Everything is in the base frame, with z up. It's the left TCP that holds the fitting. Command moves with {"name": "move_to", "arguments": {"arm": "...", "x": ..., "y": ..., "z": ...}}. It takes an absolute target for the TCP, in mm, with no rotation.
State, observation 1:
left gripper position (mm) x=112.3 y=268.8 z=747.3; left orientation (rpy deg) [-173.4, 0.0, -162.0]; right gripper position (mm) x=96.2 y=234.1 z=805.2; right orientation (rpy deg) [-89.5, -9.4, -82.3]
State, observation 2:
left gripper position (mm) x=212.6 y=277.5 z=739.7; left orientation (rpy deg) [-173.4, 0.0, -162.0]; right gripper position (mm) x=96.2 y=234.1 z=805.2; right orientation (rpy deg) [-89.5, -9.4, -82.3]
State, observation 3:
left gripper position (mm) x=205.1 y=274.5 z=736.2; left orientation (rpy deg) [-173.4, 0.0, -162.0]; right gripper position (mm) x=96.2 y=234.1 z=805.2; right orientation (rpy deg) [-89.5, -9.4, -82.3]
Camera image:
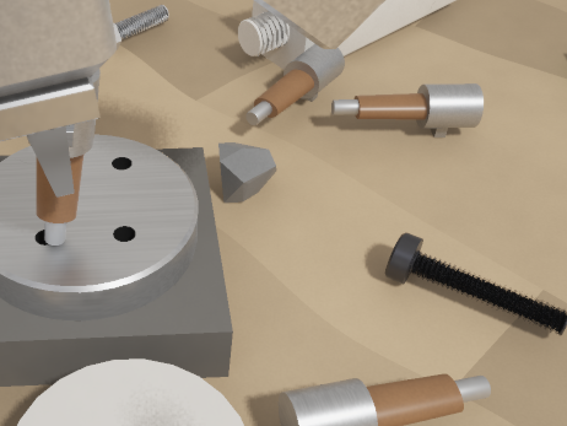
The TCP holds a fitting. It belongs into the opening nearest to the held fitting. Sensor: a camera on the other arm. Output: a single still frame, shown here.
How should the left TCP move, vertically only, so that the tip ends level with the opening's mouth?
{"name": "move_to", "arguments": {"arm": "left", "x": 205.1, "y": 274.5, "z": 735.5}}
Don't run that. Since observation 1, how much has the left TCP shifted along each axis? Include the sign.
x=92.8 y=5.7 z=-11.1
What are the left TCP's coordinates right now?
x=205.1 y=274.5 z=736.2
